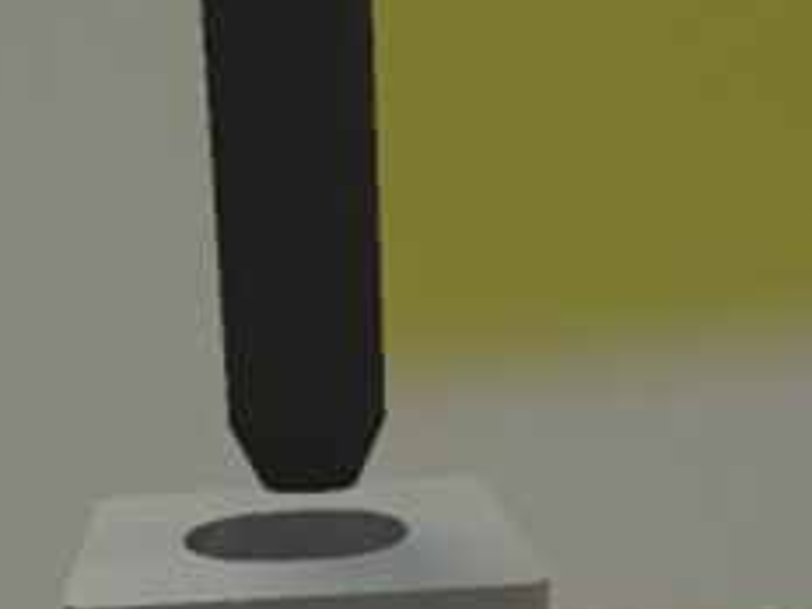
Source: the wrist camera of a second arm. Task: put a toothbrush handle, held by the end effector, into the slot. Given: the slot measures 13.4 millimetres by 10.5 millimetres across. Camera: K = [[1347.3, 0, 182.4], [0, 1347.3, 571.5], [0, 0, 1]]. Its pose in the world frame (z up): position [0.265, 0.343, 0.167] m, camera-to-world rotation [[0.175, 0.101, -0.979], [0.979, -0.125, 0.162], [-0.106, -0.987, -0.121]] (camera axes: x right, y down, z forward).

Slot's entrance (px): (295, 534)
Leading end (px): (309, 485)
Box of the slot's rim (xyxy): [184, 508, 409, 562]
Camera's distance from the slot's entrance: 8.1 cm
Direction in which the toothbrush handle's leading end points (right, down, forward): [0.07, 0.96, 0.28]
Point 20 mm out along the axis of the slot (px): (279, 186)
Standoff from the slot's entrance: 2 mm
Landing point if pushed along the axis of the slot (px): (311, 519)
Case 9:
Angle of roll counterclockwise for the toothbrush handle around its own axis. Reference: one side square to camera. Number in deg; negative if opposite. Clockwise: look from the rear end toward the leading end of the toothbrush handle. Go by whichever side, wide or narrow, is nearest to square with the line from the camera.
-9.4
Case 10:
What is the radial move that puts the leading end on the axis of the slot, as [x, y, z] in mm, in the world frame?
[2.6, -1.7, -0.5]
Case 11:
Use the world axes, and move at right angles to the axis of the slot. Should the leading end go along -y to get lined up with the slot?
Yes
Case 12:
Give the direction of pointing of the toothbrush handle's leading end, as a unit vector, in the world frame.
[-0.17, 0.00, -0.99]
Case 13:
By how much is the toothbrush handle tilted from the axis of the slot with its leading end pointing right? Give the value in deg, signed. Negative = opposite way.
0.3
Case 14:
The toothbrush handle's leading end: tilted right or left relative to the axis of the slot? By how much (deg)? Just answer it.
Right, 0.3°
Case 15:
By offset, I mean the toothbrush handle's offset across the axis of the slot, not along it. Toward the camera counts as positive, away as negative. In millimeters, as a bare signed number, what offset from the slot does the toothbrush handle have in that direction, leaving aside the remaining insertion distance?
-3
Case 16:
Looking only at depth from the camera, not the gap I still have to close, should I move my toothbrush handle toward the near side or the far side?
Toward the near side.
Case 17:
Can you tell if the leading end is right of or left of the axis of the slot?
Right
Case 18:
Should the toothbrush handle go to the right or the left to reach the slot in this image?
The left
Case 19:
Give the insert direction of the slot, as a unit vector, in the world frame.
[-0.19, 0.00, -0.98]
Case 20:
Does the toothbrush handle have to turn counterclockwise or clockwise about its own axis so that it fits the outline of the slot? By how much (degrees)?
Counterclockwise, 11.8°
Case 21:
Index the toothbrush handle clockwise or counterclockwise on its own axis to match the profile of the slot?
Counterclockwise
